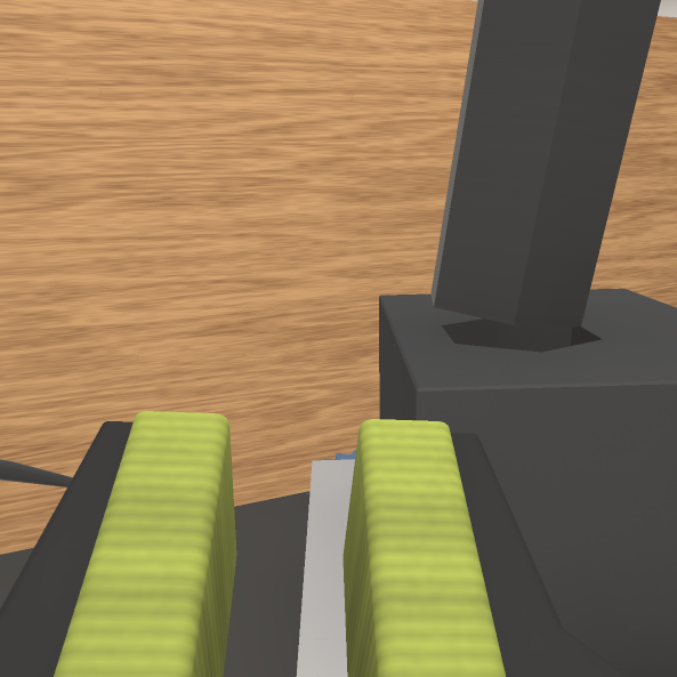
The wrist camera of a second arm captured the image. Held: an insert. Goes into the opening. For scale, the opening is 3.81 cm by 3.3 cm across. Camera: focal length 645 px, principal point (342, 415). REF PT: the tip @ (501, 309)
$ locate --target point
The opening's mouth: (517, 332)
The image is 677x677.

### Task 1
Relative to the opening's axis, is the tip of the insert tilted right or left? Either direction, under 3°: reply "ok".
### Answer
Left

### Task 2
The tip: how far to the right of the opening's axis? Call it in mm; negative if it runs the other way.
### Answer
-4.0

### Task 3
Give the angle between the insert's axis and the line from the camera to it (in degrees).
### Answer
81

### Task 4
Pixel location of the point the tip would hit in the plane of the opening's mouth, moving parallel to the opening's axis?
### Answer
(499, 332)

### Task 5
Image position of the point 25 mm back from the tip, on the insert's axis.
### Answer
(523, 197)

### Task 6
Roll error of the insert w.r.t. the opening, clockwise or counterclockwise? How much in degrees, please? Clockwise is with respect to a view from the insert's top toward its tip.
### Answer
6° clockwise

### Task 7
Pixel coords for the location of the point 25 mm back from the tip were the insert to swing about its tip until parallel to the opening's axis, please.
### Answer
(507, 196)

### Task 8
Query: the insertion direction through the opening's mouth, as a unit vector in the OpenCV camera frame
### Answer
[0.03, 0.94, 0.34]
